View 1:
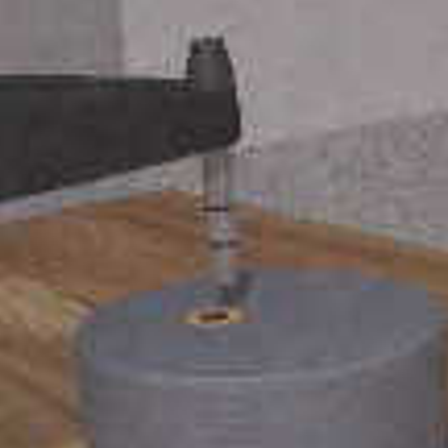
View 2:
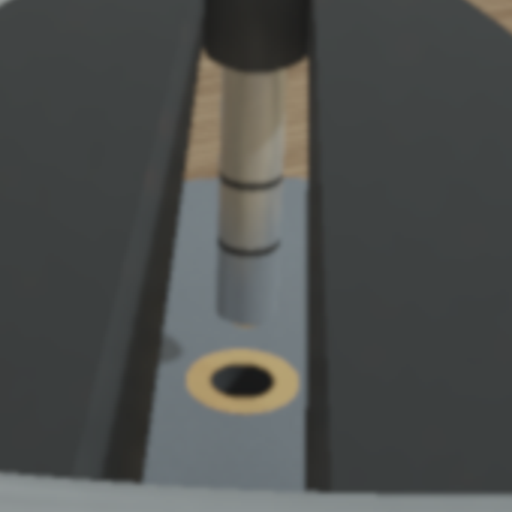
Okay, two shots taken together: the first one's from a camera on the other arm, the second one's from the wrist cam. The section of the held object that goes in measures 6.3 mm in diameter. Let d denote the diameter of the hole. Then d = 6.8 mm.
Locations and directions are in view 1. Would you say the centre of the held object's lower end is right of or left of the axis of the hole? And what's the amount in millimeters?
3.0 mm right

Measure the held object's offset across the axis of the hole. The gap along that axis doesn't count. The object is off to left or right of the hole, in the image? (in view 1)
Right
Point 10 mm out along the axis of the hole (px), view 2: [245, 300]
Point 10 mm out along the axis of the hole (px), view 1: [209, 270]
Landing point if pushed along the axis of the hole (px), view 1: [228, 315]
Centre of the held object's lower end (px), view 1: [225, 286]

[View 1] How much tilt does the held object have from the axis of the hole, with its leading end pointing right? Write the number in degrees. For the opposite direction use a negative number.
0.0
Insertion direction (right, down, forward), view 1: [0.08, 0.95, 0.29]
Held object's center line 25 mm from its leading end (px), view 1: [216, 166]
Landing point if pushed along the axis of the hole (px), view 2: [244, 364]
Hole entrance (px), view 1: [213, 316]
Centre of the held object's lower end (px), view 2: [245, 316]
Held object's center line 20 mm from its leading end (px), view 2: [251, 145]
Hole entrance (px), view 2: [242, 380]
